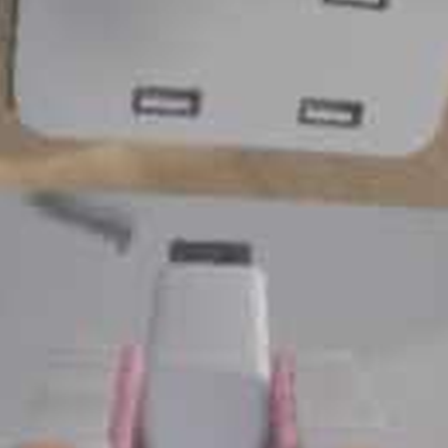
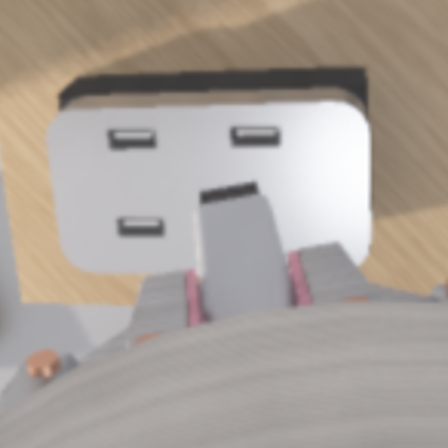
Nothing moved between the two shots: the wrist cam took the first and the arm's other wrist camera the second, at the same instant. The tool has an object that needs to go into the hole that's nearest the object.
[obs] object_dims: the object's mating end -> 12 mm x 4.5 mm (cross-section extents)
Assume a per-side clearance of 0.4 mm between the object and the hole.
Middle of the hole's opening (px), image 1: (166, 101)
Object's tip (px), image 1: (210, 253)
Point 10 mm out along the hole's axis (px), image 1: (174, 122)
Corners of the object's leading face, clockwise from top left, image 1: (170, 239), (251, 242), (249, 268), (170, 265)
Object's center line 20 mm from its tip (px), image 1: (207, 323)
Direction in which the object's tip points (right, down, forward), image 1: [-0.01, -0.58, 0.81]
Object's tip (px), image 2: (229, 195)
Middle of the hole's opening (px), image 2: (255, 136)
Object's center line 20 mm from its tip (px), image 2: (237, 240)
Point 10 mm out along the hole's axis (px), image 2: (251, 149)
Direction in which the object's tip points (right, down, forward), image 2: [0.00, -0.32, 0.95]
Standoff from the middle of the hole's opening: 49.9 mm
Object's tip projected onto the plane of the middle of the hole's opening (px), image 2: (254, 122)
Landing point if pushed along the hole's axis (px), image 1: (165, 120)
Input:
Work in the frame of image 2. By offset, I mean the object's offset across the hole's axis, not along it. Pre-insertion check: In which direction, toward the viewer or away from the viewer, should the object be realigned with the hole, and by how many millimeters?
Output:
Away from the viewer, 3.6 mm
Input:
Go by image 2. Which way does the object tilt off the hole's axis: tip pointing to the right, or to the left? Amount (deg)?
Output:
Left, 12 degrees
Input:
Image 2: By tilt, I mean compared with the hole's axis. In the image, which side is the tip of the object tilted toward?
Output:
Left
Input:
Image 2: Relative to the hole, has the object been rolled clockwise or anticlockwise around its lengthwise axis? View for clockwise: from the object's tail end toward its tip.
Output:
Anticlockwise
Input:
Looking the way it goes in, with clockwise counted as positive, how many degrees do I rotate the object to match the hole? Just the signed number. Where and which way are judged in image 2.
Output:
+6
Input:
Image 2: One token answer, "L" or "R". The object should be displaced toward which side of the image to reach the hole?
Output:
R
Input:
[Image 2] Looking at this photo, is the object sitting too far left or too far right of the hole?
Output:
It's sitting too far left.
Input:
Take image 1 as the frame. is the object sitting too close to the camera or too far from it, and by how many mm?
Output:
too far from the camera, 3.6 mm
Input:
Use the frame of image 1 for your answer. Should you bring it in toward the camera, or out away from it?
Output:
In toward the camera
